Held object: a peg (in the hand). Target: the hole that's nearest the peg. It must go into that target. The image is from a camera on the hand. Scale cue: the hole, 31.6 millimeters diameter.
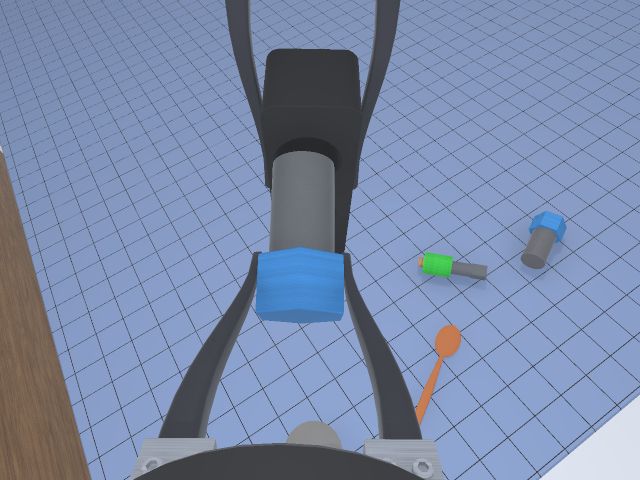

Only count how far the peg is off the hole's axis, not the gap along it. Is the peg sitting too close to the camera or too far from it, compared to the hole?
Too close
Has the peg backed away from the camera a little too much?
No
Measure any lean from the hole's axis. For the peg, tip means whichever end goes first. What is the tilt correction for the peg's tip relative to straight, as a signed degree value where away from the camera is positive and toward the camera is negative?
+12.3°
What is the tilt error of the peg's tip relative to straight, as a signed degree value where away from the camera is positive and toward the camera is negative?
-12.3°
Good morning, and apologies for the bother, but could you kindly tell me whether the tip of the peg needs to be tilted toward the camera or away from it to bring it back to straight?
Away
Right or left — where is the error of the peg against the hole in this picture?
Left
